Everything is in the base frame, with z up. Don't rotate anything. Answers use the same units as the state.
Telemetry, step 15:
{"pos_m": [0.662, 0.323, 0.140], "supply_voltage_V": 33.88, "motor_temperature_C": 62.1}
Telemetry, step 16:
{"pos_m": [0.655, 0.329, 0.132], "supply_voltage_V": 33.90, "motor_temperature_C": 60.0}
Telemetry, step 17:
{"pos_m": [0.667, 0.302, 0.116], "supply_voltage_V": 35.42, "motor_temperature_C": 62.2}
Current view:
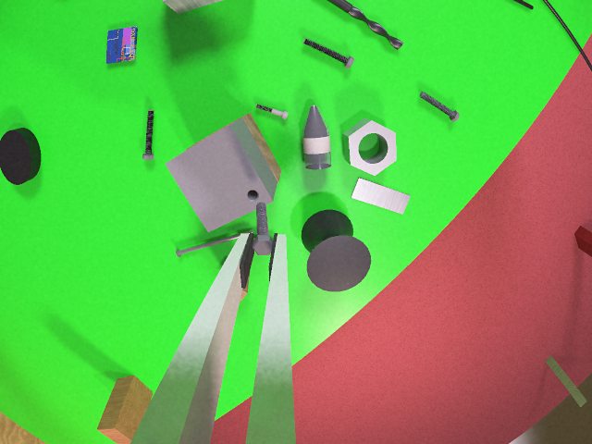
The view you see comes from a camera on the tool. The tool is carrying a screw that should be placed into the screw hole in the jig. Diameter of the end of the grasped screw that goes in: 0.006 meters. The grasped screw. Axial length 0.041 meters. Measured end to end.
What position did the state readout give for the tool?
[0.667, 0.302, 0.116]
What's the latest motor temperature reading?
62.2 C
